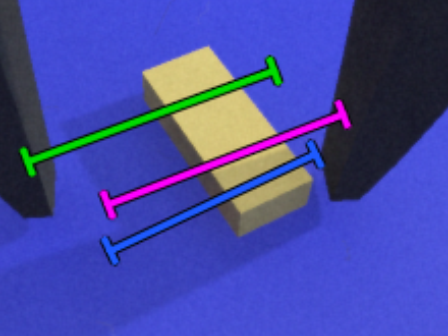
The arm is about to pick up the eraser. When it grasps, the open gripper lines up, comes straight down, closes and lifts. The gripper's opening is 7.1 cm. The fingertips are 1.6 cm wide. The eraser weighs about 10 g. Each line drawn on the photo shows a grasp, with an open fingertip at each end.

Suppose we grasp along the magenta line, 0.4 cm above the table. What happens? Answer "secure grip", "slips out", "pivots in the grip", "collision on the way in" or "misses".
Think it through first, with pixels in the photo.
Open fingertips: (107, 204) and (342, 114)
Way in: clear.
The fingers overlap it by 0.8 cm from their tips.
Width at the pads: 2.1 cm
Once gripped, the pads press on it head-on.
Weight: about 10 g
Center of mass: (222, 136), 0.6 cm horizontally from the middle of where it's gripped
The pads can hold that.
Answer: secure grip
